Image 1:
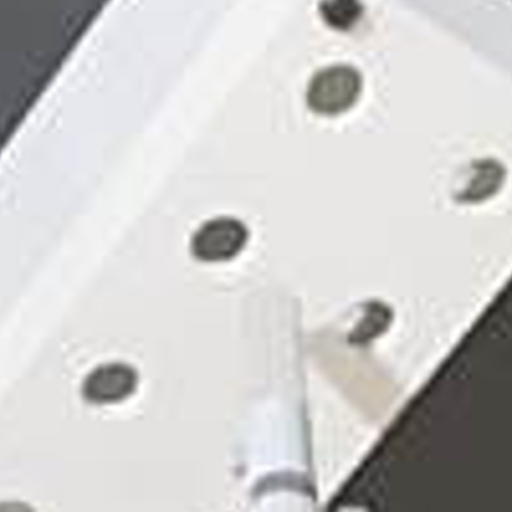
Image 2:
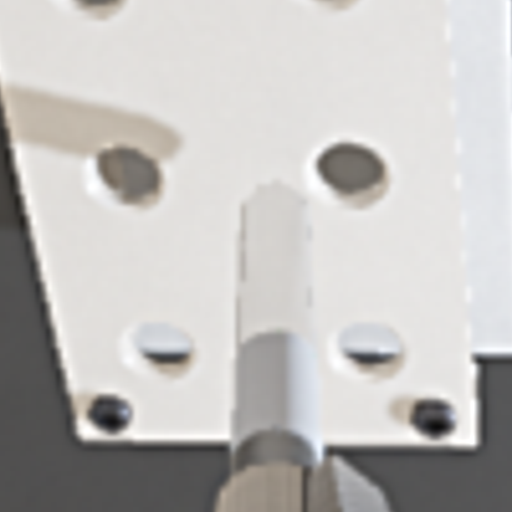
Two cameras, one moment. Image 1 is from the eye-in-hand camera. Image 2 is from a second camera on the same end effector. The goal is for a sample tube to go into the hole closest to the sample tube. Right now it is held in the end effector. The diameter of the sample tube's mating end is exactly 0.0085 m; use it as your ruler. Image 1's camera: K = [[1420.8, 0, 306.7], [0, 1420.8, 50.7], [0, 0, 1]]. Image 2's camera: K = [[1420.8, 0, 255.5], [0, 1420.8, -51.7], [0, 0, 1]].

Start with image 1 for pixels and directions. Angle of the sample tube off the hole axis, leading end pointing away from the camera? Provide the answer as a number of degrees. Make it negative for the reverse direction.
3
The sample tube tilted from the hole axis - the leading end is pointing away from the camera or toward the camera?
Away
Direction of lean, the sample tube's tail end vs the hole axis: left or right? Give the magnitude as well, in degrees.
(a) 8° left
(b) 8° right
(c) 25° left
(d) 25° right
a
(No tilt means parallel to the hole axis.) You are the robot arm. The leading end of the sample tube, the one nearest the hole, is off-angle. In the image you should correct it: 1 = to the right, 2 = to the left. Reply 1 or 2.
2
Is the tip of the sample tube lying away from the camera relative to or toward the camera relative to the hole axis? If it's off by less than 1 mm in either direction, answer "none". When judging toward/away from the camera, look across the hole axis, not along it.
Away
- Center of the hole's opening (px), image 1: (222, 246)
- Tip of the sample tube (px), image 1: (270, 306)
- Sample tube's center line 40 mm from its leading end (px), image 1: (281, 480)
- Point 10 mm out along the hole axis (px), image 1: (233, 280)
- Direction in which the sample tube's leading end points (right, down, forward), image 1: [-0.06, -0.36, 0.93]
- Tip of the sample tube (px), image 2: (275, 210)
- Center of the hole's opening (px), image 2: (347, 175)
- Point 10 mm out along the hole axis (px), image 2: (341, 225)
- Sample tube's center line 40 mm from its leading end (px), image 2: (276, 439)
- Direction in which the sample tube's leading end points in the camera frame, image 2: [0.01, -0.37, 0.93]
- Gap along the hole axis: 8.7 mm
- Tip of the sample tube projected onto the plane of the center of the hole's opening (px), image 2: (284, 167)
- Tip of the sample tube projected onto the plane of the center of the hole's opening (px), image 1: (259, 276)
